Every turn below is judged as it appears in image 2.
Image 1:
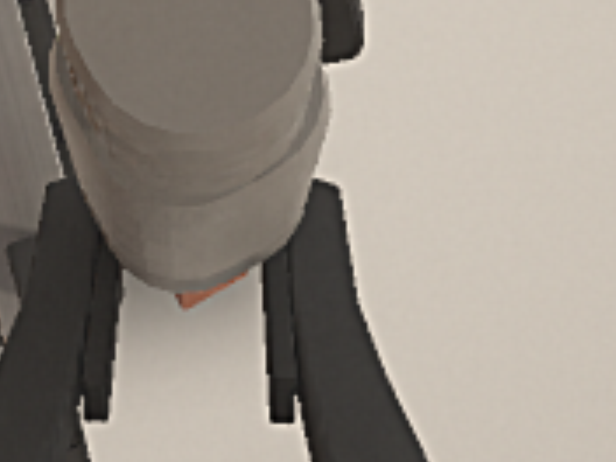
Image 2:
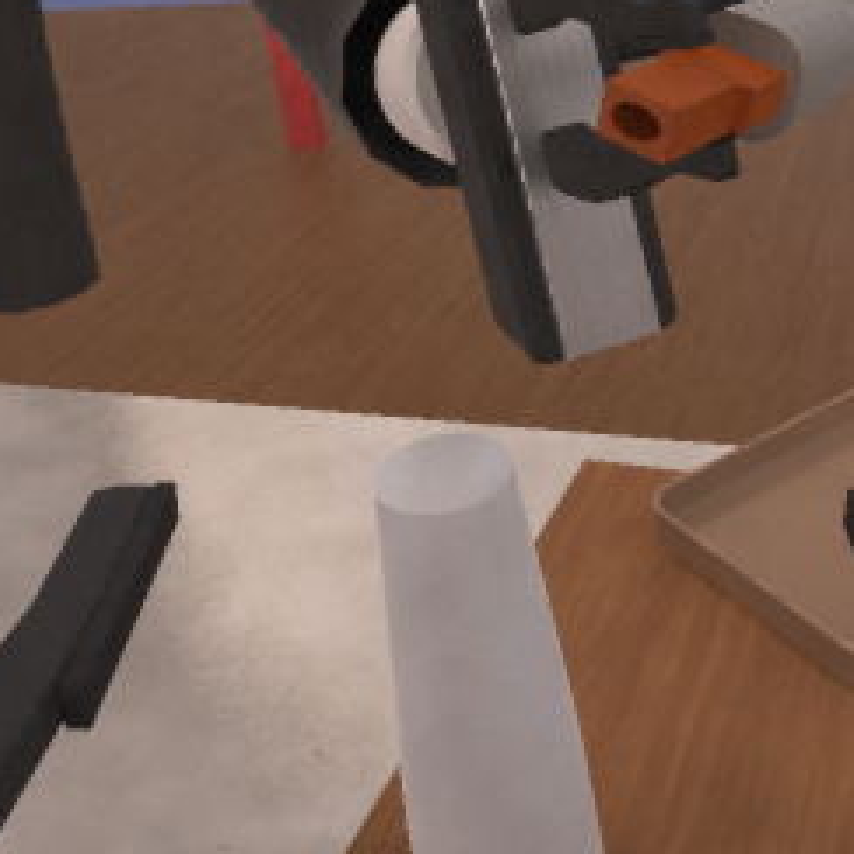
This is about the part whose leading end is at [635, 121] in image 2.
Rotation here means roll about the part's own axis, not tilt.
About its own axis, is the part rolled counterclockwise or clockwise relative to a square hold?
Clockwise
